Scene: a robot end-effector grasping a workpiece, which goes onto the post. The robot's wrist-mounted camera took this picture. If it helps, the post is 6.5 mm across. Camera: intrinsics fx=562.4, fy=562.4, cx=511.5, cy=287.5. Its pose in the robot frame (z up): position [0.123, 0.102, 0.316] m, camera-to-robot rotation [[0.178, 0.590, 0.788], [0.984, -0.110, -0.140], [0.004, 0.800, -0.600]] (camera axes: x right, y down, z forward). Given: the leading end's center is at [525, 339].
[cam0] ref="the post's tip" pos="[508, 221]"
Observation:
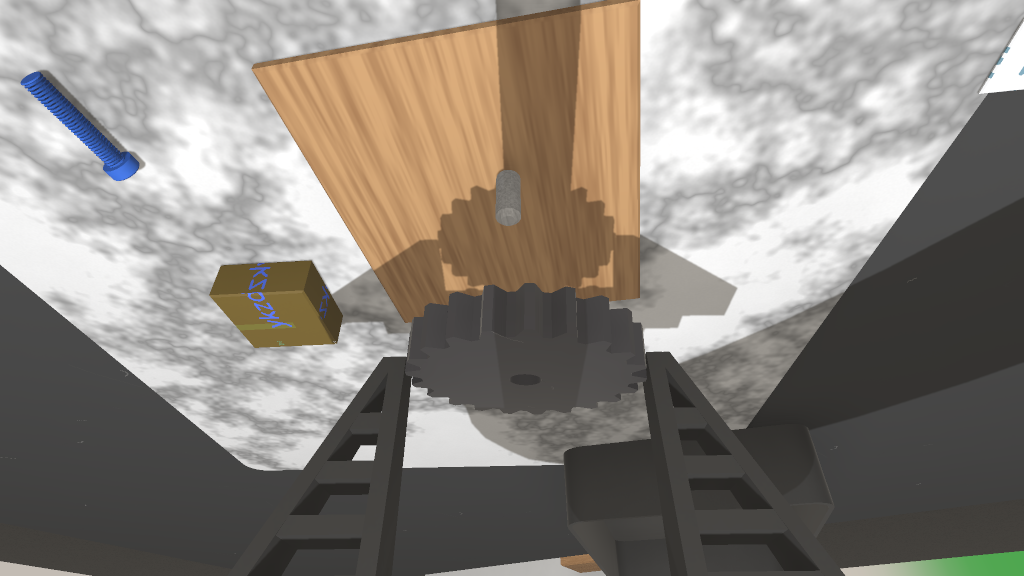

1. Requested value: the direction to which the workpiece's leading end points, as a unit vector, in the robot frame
[-0.13, 0.05, -0.99]
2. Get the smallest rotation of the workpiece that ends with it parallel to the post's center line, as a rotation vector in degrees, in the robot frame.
[-3, -7, 0]
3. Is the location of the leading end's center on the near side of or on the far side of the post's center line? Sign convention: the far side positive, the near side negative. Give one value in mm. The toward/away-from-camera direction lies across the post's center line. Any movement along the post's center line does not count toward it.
+2.1
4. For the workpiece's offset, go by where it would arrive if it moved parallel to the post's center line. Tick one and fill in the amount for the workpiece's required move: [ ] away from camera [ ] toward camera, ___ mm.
Toward camera, 2.1 mm
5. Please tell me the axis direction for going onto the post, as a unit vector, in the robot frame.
[0.00, 0.00, -1.00]
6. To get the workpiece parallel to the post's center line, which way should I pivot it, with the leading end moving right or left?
left
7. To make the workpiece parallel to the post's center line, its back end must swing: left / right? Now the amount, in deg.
right, 2°
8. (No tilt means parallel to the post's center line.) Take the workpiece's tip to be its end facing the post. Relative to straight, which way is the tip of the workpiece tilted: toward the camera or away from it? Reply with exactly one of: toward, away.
toward
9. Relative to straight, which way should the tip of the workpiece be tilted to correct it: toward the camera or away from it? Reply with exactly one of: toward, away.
away
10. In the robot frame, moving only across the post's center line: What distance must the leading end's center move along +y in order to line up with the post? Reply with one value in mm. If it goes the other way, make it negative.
-3.4
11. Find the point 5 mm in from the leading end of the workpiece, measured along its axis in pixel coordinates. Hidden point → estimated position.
[525, 361]
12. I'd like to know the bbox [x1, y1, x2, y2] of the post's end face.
[501, 216, 515, 225]
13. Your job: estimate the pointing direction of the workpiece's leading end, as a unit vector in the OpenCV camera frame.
[0.02, -0.87, 0.49]
